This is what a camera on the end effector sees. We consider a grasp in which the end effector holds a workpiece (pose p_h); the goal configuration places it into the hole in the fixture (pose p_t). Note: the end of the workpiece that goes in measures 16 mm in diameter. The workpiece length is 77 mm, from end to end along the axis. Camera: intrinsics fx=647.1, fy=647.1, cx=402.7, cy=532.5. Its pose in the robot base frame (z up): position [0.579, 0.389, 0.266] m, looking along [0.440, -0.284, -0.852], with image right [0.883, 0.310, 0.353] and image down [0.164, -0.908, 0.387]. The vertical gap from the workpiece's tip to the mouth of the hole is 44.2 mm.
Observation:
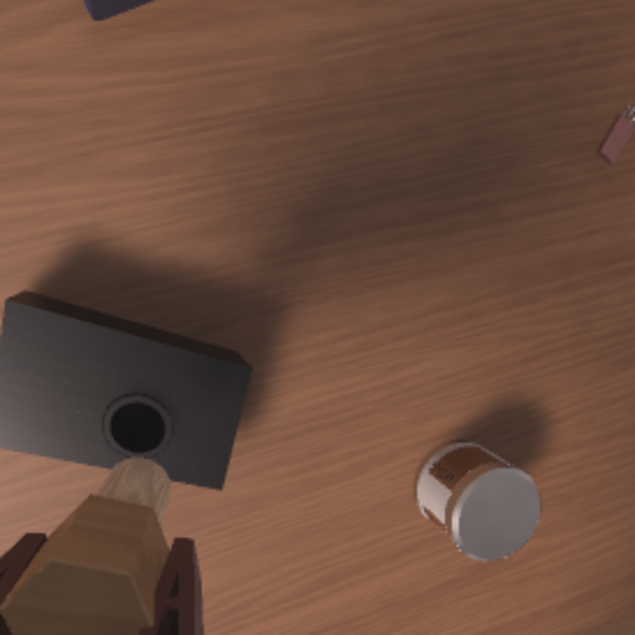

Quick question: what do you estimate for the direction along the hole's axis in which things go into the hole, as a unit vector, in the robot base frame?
[0.00, 0.00, -1.00]

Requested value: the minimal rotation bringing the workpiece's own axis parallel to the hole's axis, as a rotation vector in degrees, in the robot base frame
[0, 7, 0]

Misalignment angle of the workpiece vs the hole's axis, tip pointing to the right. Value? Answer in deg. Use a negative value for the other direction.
6.9

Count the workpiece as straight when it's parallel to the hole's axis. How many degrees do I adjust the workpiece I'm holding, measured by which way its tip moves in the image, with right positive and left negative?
-6.9°

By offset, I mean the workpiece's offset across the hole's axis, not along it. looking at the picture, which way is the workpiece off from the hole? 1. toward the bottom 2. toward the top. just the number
1

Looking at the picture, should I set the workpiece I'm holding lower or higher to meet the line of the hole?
higher

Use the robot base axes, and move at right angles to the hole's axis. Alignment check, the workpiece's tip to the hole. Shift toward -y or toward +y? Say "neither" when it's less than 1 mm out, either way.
+y

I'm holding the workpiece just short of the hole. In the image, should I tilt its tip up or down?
Up

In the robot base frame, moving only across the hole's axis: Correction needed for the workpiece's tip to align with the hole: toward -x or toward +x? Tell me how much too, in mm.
1.2 mm -x
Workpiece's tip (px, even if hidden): (140, 484)
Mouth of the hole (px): (138, 428)
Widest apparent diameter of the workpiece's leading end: 48 px
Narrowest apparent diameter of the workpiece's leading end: 42 px
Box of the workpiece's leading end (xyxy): [116, 463, 163, 505]
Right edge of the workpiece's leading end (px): (163, 482)
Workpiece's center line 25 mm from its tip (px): (126, 515)
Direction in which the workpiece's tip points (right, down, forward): [-0.24, -0.36, 0.90]
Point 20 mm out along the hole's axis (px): (138, 444)
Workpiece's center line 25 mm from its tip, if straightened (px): (141, 518)
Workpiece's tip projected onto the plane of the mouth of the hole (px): (139, 440)
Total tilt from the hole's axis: 7.4°
